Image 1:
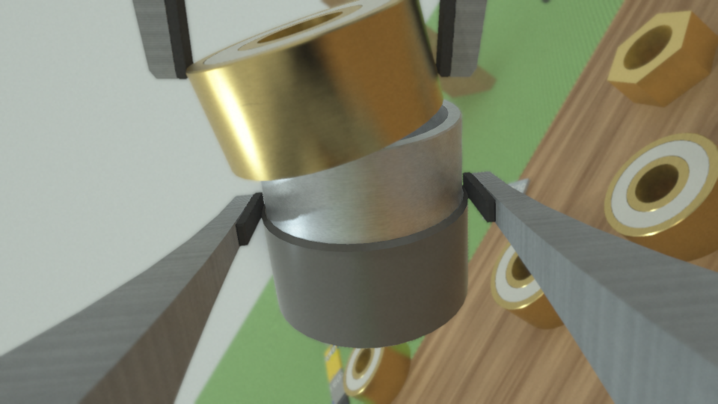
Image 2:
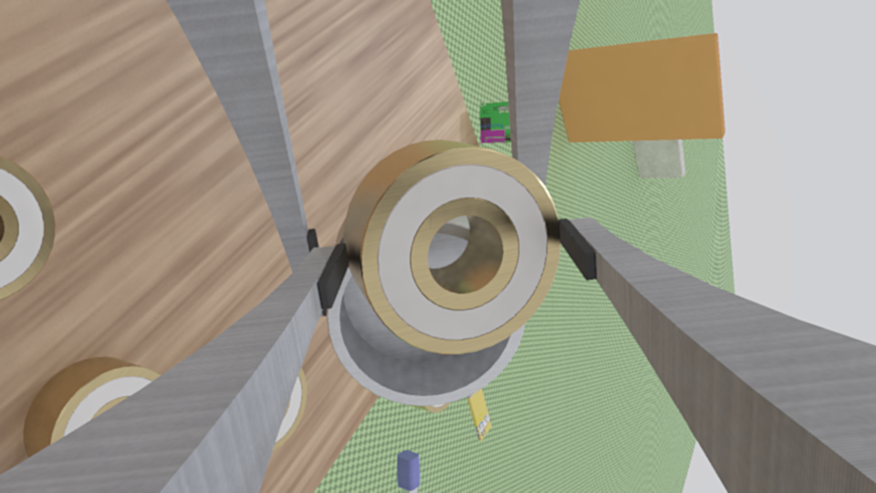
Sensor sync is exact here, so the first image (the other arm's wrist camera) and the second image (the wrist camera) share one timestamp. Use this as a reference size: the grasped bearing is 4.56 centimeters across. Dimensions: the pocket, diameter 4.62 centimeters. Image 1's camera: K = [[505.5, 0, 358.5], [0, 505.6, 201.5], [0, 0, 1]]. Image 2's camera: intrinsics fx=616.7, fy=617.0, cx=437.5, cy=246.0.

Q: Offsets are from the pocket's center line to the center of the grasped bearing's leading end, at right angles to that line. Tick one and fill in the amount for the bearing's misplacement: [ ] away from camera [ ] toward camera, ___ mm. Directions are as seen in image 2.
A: Toward camera, 22.9 mm
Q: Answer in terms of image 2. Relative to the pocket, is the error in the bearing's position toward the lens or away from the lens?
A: Toward the lens
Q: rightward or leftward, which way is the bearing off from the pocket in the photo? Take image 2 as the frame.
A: rightward
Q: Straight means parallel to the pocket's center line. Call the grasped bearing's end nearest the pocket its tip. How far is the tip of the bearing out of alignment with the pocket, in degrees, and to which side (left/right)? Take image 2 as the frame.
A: 12.5 degrees, left
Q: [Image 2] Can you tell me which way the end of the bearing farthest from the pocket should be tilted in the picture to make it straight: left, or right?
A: Left
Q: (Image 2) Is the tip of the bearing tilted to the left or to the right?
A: The tip is tilted to the left.
